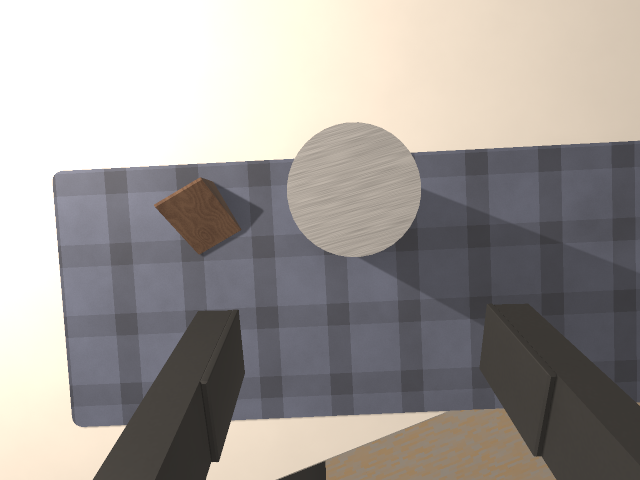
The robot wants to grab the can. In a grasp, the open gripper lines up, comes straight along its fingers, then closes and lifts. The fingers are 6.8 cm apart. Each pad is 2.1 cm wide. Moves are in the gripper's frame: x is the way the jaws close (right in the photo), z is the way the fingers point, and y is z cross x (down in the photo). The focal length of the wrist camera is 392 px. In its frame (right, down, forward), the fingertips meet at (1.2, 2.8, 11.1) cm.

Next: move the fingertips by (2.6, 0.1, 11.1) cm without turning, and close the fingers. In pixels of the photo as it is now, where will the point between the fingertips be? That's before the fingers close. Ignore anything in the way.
(388, 230)

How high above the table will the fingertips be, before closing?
9.9 cm

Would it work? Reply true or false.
false

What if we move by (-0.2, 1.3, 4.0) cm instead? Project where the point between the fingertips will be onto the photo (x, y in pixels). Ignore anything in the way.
(347, 311)

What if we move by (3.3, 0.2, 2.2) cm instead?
(453, 304)
